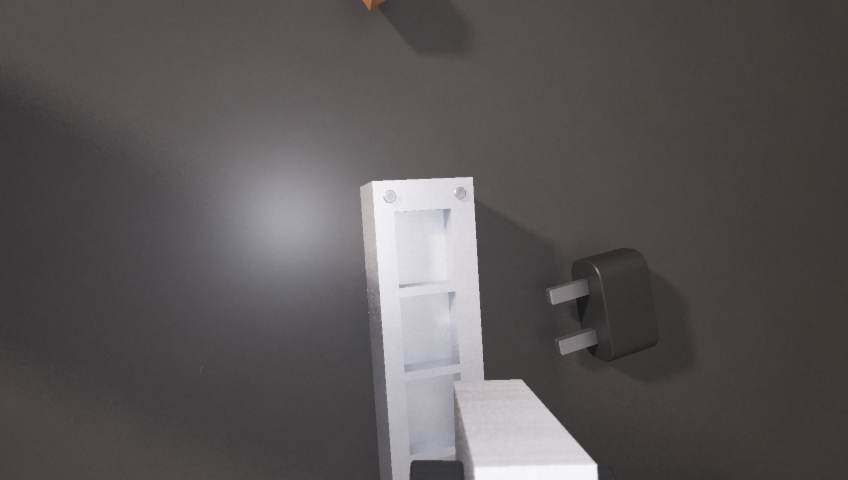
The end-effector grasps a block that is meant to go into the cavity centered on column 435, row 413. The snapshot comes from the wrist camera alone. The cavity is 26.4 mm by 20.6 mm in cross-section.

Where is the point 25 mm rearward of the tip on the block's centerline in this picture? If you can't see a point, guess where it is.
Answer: (504, 466)
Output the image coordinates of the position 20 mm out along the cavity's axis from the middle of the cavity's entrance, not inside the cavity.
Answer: (454, 437)
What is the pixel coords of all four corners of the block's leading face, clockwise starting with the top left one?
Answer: (453, 381), (521, 379), (525, 472), (455, 474)
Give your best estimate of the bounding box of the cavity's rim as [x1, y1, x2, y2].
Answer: [405, 372, 464, 455]
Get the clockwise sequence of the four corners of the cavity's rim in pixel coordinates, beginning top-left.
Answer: (405, 381), (460, 372), (464, 443), (409, 455)
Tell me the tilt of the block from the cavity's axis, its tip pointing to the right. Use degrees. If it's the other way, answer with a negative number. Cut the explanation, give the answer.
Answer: 16
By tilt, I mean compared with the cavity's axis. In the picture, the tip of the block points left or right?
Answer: right
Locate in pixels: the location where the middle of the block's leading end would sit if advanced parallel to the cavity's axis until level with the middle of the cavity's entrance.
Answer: (433, 371)
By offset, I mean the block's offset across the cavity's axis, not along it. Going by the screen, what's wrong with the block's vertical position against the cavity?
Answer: It's high
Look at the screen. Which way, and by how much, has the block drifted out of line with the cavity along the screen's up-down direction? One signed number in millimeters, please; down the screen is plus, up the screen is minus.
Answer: -15.3 mm
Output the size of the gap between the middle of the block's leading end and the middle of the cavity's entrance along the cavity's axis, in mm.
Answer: 47.8 mm
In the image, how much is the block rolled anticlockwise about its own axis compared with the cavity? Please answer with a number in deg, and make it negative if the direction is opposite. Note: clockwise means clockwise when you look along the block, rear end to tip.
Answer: -3
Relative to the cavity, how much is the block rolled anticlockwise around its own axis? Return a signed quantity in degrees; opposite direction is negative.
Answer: -3
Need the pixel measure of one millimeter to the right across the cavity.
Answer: 2.7
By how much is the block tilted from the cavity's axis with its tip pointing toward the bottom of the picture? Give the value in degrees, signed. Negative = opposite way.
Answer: 6
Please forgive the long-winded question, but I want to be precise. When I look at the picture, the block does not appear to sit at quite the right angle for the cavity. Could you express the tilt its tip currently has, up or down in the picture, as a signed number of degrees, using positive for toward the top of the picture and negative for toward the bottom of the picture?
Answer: -6°
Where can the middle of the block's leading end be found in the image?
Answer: (488, 426)
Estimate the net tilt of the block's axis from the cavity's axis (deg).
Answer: 18°
